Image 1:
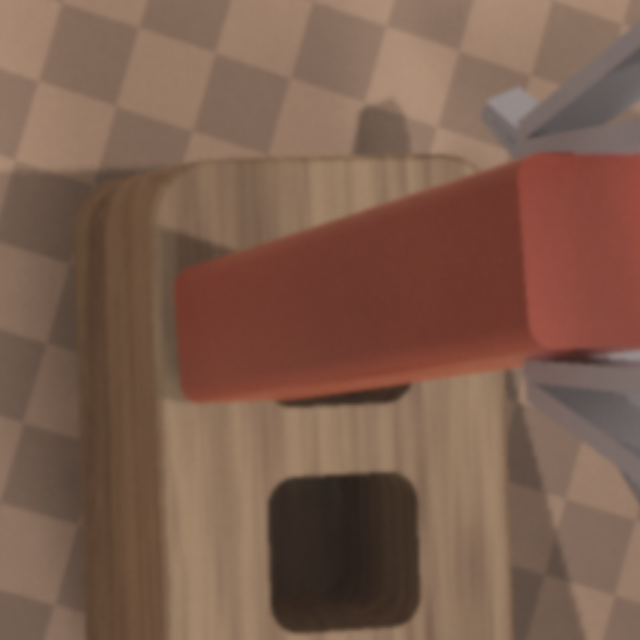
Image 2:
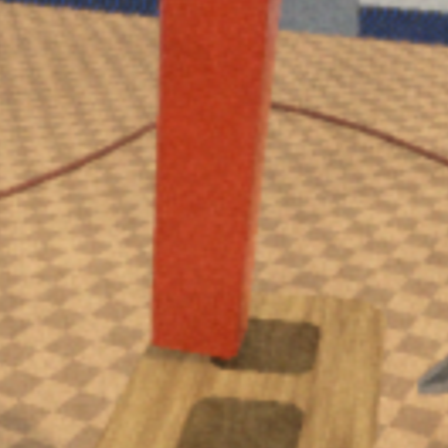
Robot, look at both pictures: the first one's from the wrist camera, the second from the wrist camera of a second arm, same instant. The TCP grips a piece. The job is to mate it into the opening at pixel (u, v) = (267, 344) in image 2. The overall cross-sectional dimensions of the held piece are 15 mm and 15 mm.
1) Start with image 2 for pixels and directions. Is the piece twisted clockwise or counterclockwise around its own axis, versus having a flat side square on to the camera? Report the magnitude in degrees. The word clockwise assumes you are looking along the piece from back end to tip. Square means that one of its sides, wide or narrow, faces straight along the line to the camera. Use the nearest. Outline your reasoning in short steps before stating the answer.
Across its tip, its midline runs from (158, 326) to (242, 340)
Square to the camera, that would run from (157, 330) to (242, 336)
So it's rolled about 11° clockwise
Answer: Clockwise, 11°
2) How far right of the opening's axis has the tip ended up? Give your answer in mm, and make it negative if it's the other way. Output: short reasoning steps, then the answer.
Tip at (200, 333), opening at (267, 344)
Gap along the axis ≈ 1.5 mm
Pushed straight in, it lands at (200, 340)
Its miss has a component of 66.1 px left
Scale that way ≈ 5.71 px/mm
Offset = 66.1 / 5.71 = 11.6 mm
Answer: -11.6
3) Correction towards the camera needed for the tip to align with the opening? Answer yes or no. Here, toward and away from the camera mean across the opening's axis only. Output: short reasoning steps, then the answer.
Image 2: tip at (200, 333), opening at (267, 344)
Image 1: tip at (240, 334), opening at (337, 327)
Let g be the gap along the axis, d the offset away from image 2's camera, and s the offset to the right in image 2
s ≈ -11.6 mm
In image 2 it looks 2.0 mm out along the axis: 0.85 g + 0.52 d + 0.02 s = 2.0
In image 1 it looks 1.4 mm across the axis (down is positive): -0.96 d - 0.29 s = 1.4
Solving: g = 1.4 mm, d = 2.0 mm
Answer: Yes
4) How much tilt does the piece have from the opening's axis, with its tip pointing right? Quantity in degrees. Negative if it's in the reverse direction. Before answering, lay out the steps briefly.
Tip at (200, 333)
30 mm back along its center line: (212, 157)
If it were straight, that would be at (189, 162)
The difference has a component of 22.2 px right
At about 6.52 px/mm, that's 22.2 / 6.52 = 3.4 mm
Its back end leans asin(3.4 / 30) = 7° that way, so its tip points left
Answer: -7
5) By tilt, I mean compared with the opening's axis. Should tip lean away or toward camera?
away
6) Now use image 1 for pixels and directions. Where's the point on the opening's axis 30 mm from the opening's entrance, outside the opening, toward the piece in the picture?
(434, 332)
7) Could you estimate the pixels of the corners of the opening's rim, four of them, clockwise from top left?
(259, 250), (410, 245), (414, 402), (264, 409)
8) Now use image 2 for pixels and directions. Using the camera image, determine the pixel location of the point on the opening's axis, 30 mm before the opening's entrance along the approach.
(266, 174)
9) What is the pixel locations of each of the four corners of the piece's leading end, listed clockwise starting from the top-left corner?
(169, 309), (249, 322), (234, 359), (147, 345)
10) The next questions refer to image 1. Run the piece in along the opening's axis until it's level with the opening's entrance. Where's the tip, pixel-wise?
(237, 334)
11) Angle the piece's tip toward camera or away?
away
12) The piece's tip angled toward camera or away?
toward
